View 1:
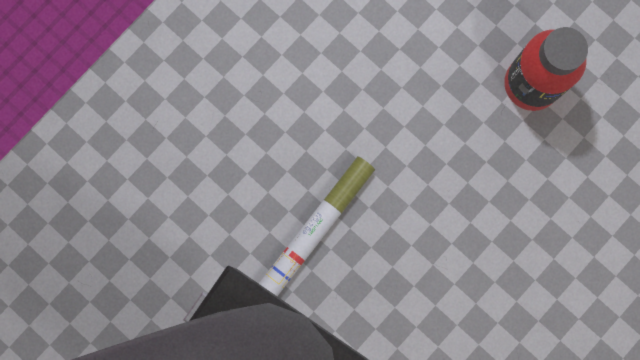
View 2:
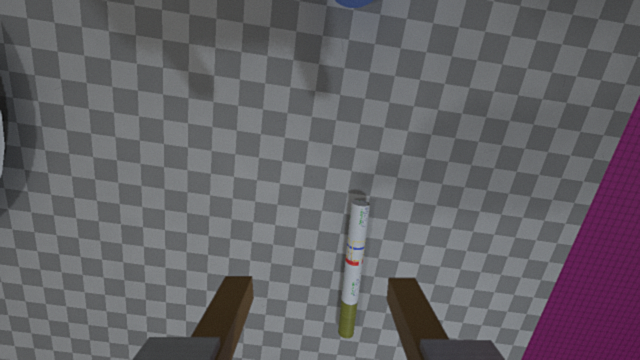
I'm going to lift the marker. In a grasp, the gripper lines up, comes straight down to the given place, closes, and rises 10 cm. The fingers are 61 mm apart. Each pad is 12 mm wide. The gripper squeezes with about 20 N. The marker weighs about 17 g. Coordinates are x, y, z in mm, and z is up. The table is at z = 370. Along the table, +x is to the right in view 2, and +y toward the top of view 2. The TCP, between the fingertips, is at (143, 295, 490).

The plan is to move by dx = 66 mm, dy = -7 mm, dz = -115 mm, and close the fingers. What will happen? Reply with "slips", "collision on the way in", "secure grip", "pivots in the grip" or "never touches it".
collision on the way in

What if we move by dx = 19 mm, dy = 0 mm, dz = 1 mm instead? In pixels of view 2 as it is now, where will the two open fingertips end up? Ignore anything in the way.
(294, 287) and (428, 288)

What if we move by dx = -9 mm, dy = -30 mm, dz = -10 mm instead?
(245, 321) and (361, 322)

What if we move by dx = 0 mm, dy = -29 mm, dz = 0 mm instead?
(257, 335) and (382, 336)

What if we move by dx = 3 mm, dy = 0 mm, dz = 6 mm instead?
(256, 293) and (395, 294)

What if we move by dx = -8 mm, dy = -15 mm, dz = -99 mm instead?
(275, 223) and (347, 224)

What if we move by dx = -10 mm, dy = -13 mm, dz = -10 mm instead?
(240, 294) and (360, 295)

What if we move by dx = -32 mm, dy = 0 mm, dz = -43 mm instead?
(219, 240) and (318, 240)

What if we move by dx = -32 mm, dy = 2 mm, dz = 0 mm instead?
(183, 280) and (316, 281)
